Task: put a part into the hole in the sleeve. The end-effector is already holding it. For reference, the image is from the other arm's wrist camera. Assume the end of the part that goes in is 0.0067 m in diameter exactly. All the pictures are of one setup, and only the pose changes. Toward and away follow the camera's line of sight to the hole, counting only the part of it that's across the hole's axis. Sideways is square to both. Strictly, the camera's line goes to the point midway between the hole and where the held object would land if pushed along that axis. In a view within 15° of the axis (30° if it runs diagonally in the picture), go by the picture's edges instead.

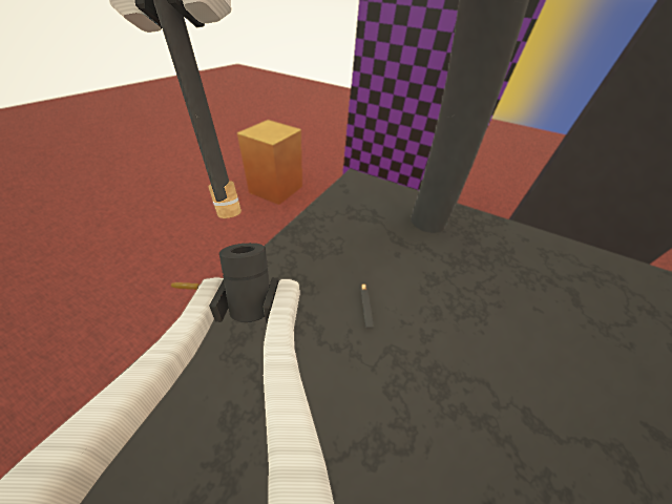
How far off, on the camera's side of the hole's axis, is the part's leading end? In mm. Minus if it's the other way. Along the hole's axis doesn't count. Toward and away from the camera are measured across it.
+3.2
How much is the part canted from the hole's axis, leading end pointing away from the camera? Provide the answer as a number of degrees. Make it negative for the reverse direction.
+9.2
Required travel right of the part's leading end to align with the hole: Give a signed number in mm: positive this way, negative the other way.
+2.2
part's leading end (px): [229, 213]

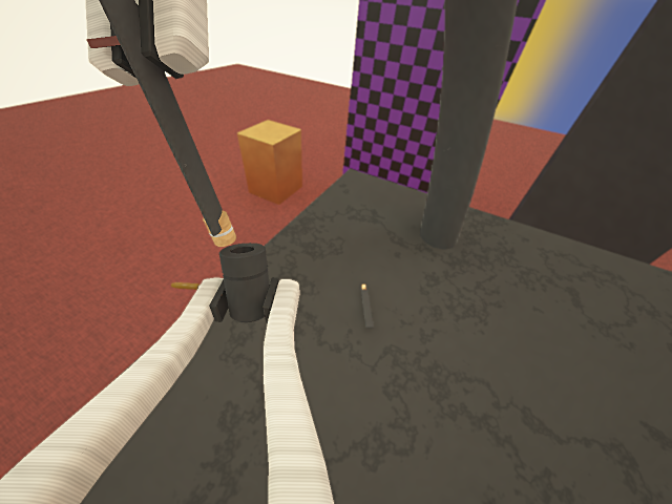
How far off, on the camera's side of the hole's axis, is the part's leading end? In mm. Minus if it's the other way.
+0.2
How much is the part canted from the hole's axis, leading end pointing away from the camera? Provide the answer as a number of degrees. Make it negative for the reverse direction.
+16.1
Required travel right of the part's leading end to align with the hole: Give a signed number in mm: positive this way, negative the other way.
+4.6
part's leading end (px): [225, 240]

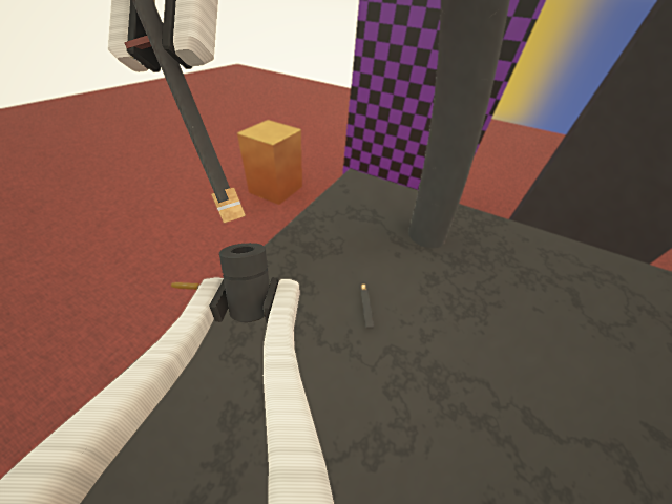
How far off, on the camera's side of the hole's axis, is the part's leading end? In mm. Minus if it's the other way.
+0.9
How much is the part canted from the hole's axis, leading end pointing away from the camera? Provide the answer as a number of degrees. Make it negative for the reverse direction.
-9.8
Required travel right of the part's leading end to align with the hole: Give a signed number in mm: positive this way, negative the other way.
+1.1
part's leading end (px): [234, 219]

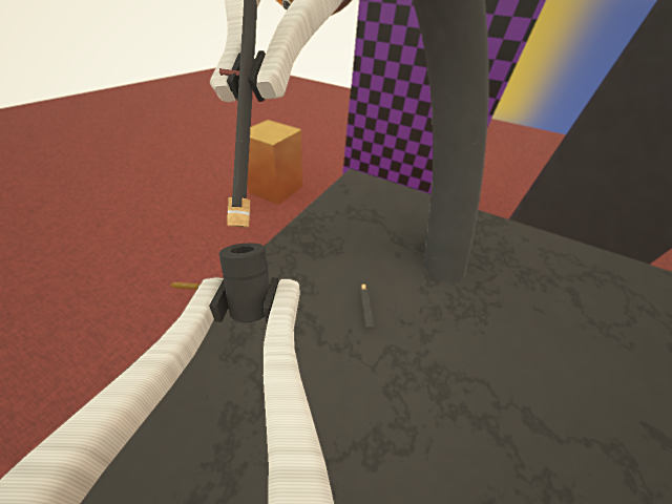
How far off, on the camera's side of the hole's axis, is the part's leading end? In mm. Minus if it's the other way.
-3.6
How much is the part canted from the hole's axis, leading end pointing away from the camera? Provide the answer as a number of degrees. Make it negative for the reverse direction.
-17.1
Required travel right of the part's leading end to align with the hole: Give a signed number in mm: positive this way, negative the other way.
+0.4
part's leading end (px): [237, 226]

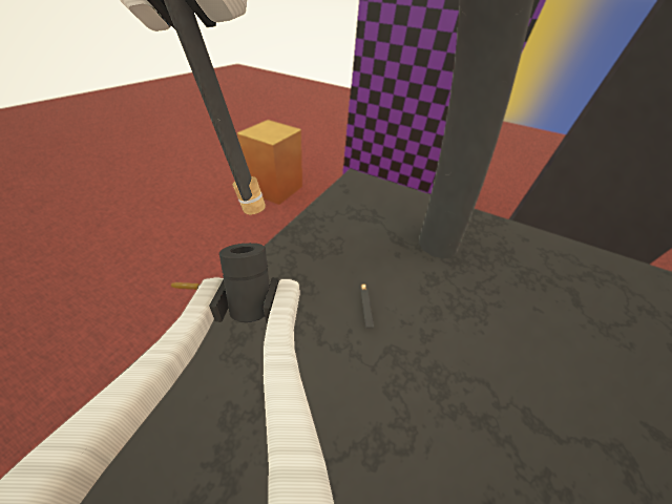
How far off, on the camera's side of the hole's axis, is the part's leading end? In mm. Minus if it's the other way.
+3.4
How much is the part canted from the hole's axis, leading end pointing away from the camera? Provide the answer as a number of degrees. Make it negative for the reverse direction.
+17.6
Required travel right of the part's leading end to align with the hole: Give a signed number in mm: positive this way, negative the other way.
-5.1
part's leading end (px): [254, 208]

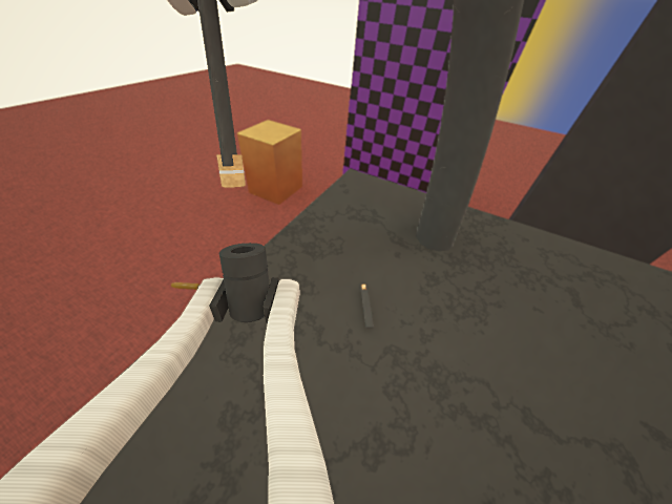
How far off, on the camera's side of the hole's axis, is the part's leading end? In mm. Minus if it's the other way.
0.0
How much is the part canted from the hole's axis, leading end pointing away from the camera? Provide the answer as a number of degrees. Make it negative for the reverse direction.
0.0
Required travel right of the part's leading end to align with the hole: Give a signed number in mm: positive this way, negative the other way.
0.0
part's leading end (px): [233, 186]

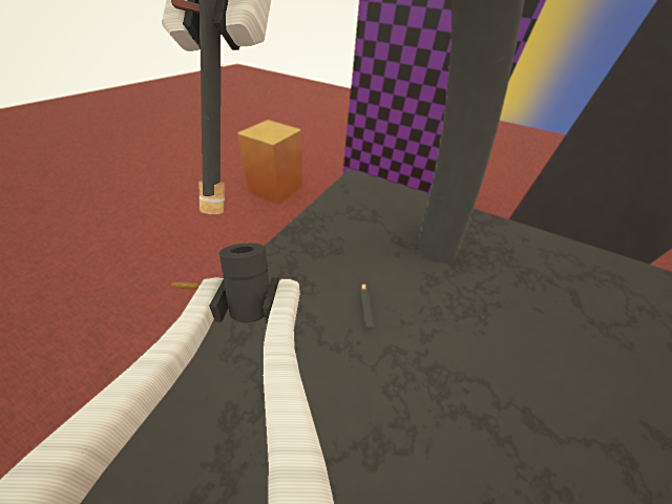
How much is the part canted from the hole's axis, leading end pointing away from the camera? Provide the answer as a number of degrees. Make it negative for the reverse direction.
+5.9
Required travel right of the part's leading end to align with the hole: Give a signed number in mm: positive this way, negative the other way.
+7.2
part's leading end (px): [211, 211]

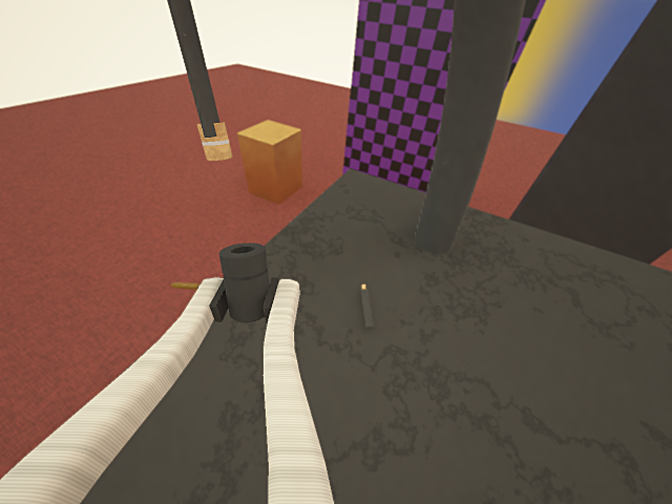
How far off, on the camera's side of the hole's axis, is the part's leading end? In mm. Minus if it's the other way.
+2.4
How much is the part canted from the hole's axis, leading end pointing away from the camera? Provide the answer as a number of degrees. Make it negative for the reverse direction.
+7.2
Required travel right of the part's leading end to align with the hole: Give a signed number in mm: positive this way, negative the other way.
+2.6
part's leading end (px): [220, 158]
